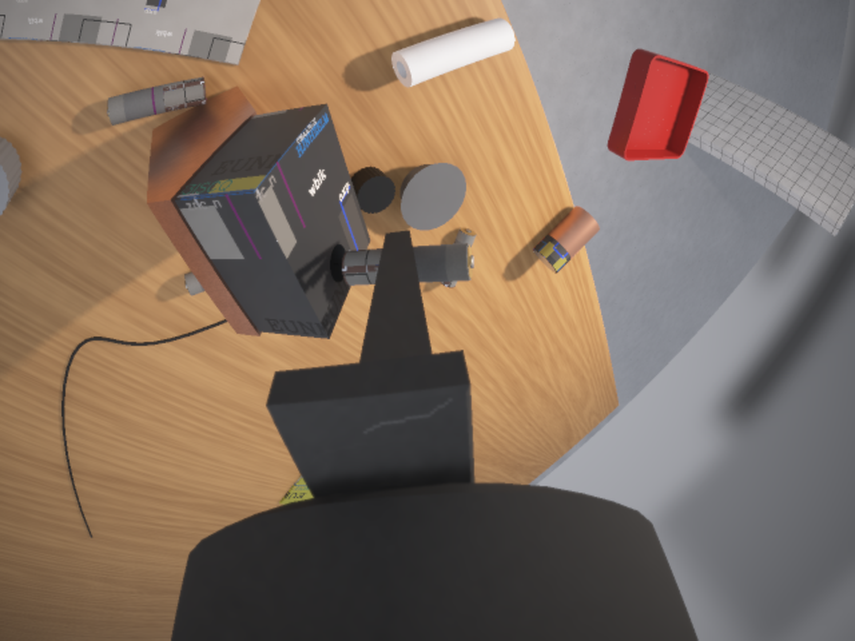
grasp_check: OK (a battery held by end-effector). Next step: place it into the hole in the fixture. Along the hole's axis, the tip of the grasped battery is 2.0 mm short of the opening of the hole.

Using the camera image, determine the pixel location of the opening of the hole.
(338, 263)
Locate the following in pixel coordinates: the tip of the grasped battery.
(348, 268)
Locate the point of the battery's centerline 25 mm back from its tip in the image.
(407, 264)
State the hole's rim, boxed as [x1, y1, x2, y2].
[330, 244, 347, 282]
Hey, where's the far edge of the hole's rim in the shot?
(347, 263)
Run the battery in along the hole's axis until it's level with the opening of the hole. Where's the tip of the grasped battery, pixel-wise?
(344, 268)
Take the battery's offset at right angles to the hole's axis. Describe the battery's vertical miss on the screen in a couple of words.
Too far down
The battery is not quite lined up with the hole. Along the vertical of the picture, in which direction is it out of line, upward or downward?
Downward
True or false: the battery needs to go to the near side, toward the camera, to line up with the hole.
True
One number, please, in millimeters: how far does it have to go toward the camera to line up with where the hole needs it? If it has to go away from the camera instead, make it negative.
+5 mm
